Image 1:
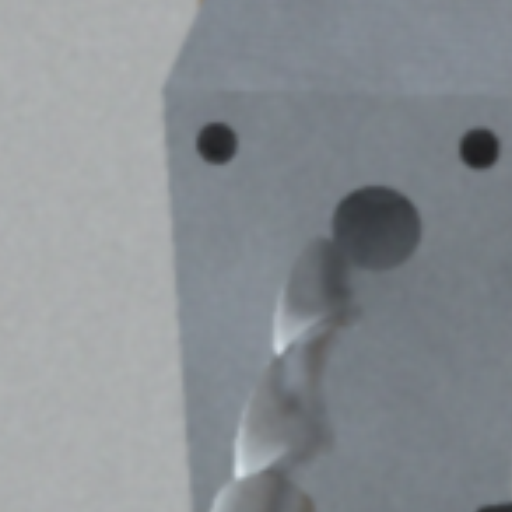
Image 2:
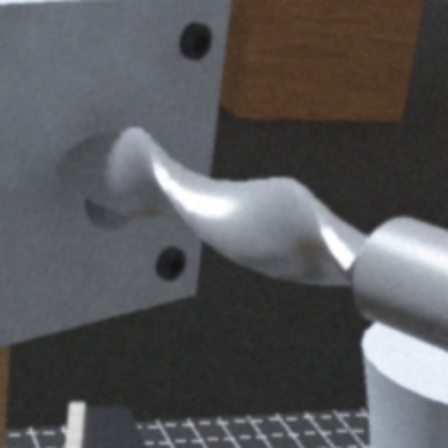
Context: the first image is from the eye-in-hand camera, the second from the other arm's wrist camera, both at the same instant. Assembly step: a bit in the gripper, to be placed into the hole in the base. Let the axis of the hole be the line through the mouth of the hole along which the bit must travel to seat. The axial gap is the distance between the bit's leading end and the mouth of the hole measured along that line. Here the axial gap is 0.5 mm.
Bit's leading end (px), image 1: x=331, y=273
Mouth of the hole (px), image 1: x=376, y=229
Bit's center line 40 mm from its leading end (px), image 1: x=274, y=486
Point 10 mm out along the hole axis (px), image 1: x=372, y=266
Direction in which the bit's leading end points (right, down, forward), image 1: [0.09, -0.61, 0.78]
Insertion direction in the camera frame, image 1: [0.02, -0.55, 0.83]
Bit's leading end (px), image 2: x=89, y=155
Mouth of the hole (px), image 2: x=117, y=190
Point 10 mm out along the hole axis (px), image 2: x=177, y=216
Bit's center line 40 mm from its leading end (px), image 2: x=352, y=255
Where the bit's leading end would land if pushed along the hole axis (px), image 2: x=86, y=154
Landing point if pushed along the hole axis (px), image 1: x=331, y=271
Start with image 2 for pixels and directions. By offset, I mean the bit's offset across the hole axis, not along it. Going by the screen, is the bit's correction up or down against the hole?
The correction is down on the screen.
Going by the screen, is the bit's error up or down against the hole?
The error is up on the screen.
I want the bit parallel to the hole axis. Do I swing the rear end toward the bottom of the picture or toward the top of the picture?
Down
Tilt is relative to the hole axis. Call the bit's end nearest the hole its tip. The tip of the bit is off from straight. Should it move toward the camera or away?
toward
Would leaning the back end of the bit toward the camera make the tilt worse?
Yes
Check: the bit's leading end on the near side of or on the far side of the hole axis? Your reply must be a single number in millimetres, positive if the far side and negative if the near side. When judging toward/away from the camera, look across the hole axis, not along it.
-6.7
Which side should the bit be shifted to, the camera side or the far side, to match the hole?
The far side, 6.7 mm.
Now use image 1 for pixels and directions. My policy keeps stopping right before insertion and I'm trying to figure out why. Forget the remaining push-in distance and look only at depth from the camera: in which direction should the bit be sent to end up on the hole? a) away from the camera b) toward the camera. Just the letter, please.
b
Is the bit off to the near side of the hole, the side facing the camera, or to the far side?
far
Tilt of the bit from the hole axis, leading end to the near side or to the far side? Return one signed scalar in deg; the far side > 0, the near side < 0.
-5
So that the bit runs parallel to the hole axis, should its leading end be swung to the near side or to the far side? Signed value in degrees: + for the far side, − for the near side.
+5
